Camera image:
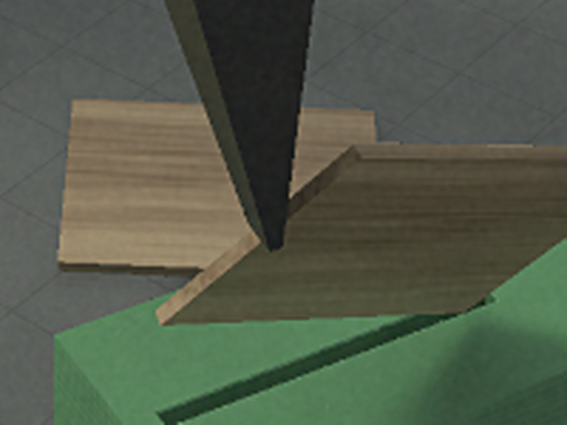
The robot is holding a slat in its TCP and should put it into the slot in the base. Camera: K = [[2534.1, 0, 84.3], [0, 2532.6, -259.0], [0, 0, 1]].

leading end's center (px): (315, 312)
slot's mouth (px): (332, 354)
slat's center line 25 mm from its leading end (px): (400, 246)
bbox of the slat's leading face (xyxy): [156, 299, 461, 326]
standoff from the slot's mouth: 14.3 mm
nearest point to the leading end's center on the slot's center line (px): (337, 292)

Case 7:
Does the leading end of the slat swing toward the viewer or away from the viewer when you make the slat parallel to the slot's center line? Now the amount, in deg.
14° toward

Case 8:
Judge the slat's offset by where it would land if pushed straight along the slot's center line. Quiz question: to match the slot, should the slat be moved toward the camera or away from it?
Away from it

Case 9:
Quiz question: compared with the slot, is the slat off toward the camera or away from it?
Toward it

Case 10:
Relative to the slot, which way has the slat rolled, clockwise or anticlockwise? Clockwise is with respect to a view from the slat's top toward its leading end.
clockwise
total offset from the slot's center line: 6.7 mm
